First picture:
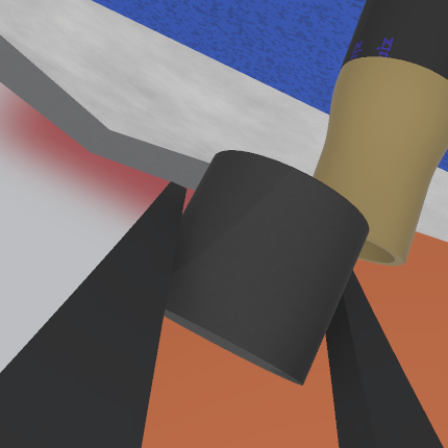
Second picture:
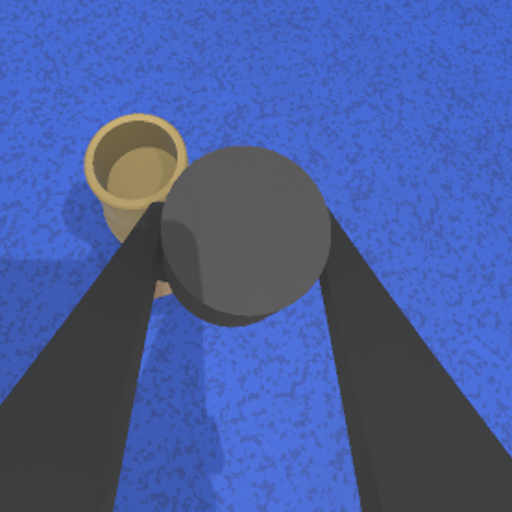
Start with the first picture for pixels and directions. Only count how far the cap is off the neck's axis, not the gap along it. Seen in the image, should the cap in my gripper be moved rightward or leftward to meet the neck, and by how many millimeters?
Rightward, 14.3 mm
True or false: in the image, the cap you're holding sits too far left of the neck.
True
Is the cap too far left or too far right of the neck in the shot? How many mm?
Left, 14.3 mm
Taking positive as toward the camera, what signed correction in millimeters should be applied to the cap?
-30.6 mm
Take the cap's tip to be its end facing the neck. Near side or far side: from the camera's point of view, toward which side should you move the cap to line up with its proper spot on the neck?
Far side
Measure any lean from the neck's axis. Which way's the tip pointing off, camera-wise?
Away from the camera.
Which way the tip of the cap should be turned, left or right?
It should be turned to the left.
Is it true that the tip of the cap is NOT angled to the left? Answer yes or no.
yes
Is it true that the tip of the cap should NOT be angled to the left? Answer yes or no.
no
